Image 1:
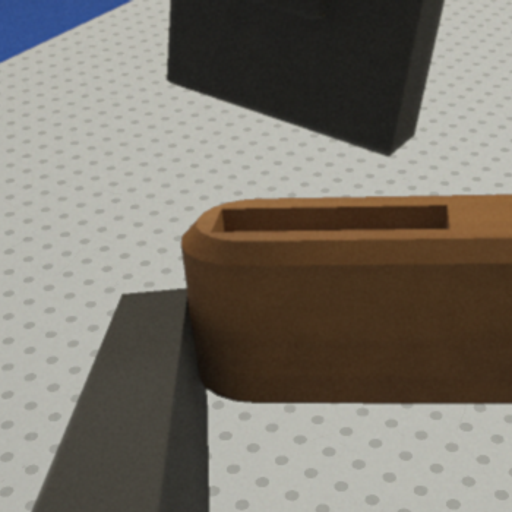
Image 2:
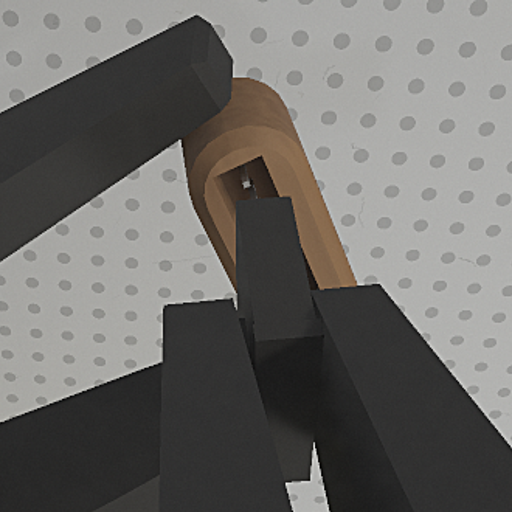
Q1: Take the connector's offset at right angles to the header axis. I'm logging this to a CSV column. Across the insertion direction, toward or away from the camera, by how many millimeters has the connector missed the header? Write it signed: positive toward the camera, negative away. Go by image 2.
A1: 2.8
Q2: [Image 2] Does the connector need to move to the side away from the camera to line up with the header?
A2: Yes
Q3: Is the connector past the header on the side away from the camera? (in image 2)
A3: No
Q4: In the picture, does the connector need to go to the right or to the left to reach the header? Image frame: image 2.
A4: It needs to go to the right.
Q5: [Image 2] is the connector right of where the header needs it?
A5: no
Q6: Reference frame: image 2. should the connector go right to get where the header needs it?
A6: yes
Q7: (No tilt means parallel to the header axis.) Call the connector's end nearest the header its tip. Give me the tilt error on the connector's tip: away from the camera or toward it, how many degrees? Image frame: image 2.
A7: Toward the camera, 12°
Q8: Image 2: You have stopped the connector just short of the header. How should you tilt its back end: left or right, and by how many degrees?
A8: Right, 3°
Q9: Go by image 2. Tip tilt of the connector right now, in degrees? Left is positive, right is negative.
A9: -3°
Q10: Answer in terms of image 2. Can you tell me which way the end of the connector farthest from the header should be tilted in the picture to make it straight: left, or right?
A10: Right
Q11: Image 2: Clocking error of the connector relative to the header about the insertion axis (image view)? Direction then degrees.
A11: CW 21 deg
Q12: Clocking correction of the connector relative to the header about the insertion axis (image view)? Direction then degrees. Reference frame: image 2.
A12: CCW 21 deg
